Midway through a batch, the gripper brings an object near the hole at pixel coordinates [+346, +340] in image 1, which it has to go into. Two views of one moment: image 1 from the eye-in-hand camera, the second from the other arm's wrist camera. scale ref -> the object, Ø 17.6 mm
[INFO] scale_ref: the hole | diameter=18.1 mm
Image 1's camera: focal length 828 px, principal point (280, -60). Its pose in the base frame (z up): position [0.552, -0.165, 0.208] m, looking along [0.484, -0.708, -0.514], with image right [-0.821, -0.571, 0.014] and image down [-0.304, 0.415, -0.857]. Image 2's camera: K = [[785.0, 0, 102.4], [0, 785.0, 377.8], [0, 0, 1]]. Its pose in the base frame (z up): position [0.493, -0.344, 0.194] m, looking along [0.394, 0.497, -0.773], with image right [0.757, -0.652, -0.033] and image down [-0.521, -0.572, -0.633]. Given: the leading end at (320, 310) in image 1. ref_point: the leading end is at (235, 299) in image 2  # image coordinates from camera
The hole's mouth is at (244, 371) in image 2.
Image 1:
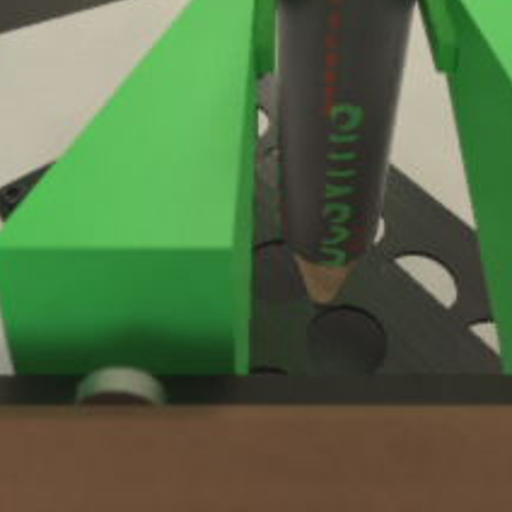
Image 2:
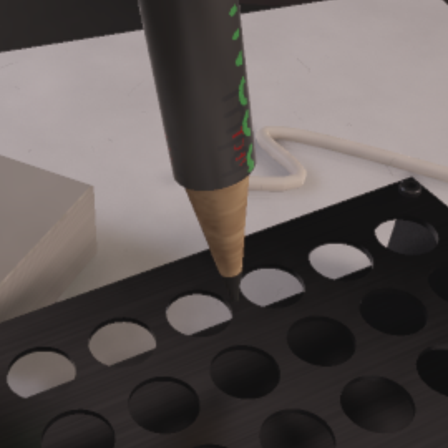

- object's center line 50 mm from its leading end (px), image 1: (330, 180)
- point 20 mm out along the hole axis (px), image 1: (352, 282)
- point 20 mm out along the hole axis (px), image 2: (253, 317)
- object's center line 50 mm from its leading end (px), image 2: (206, 115)
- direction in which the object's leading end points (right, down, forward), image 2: [0.23, 0.67, 0.71]
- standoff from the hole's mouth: 18.3 mm
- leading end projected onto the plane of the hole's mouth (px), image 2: (228, 348)
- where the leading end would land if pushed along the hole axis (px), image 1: (317, 363)
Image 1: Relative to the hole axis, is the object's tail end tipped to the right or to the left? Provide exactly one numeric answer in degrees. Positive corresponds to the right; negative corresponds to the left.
1
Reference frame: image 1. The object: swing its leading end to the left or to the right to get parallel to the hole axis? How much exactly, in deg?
right, 1°
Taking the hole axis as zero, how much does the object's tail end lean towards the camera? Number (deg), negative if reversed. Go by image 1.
12
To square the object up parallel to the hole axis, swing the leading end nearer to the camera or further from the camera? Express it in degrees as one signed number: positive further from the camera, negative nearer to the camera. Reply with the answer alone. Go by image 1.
-12
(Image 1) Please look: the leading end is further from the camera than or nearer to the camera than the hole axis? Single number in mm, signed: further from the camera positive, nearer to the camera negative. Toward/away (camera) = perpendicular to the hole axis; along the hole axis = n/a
-6.1
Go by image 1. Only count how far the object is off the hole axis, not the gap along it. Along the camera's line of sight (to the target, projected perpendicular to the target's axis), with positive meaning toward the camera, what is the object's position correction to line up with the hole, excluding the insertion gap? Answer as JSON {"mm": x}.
{"mm": -6.1}
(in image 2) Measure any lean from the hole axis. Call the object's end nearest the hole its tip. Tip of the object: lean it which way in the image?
Left
